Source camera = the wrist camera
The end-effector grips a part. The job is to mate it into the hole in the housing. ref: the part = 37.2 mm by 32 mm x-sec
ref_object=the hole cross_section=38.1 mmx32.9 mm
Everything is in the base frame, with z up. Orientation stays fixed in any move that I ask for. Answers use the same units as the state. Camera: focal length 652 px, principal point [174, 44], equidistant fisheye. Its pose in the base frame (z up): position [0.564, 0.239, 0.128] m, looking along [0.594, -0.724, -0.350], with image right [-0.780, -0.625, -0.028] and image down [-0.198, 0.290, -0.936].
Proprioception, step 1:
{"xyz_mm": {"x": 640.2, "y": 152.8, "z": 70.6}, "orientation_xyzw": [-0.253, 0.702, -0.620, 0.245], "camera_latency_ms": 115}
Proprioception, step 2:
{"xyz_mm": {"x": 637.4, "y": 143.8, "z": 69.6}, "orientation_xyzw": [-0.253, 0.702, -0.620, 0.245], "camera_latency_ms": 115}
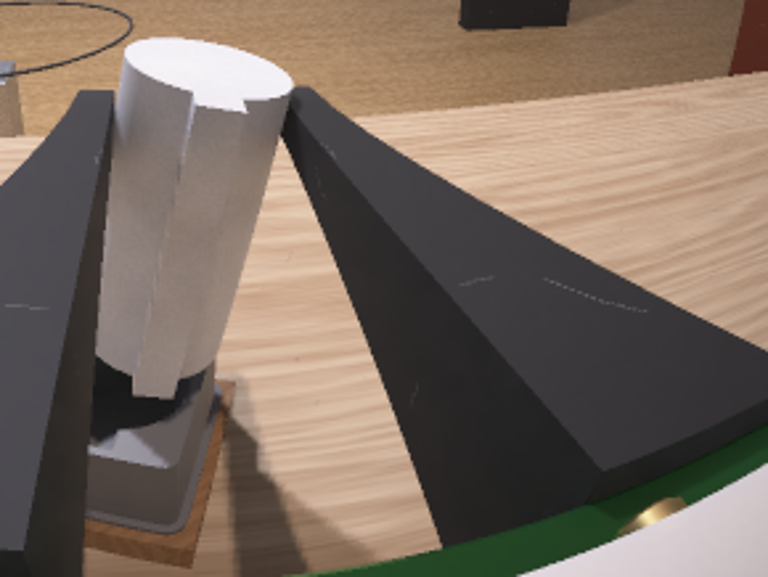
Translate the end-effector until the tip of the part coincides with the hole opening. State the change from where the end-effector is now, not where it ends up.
{"x": 2.3, "y": 10.1, "z": -9.6}

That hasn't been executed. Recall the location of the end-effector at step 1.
{"x": 640.2, "y": 152.8, "z": 70.6}
